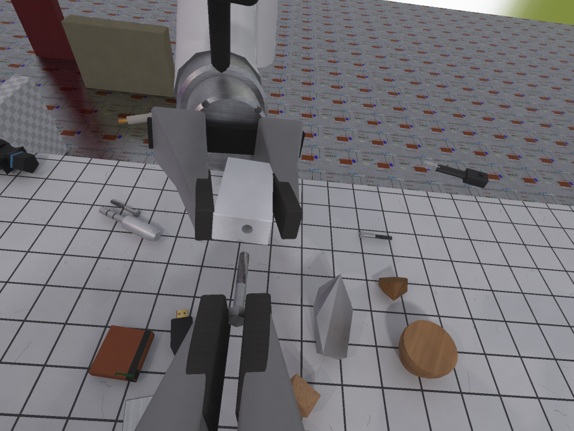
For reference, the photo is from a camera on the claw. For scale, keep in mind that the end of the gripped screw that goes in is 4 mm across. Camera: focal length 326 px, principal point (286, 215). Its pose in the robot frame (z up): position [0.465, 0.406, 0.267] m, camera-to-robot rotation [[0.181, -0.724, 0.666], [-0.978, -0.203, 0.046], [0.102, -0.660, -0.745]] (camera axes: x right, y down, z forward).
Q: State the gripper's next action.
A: It's lined up and straight, so guide it straight in.
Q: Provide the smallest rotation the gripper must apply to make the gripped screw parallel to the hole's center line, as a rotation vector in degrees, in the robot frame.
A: [0, 0, 0]
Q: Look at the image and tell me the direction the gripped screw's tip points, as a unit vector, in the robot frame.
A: [0.96, 0.19, -0.22]
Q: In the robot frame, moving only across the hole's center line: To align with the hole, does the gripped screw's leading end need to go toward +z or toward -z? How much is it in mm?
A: 0.0 mm
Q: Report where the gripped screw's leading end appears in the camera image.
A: (244, 254)
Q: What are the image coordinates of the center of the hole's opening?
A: (247, 229)
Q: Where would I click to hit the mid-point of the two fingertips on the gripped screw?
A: (238, 310)
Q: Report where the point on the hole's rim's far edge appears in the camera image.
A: (246, 233)
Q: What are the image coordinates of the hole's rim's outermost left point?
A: (241, 228)
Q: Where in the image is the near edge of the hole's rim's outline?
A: (247, 224)
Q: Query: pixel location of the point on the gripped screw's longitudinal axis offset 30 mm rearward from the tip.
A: (237, 317)
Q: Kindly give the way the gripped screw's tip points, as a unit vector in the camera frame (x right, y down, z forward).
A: [-0.03, -0.59, 0.81]
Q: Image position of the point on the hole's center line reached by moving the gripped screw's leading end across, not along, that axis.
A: (244, 254)
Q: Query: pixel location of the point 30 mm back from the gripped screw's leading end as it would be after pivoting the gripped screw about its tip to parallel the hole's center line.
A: (237, 317)
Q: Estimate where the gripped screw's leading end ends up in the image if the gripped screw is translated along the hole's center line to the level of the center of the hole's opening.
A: (247, 229)
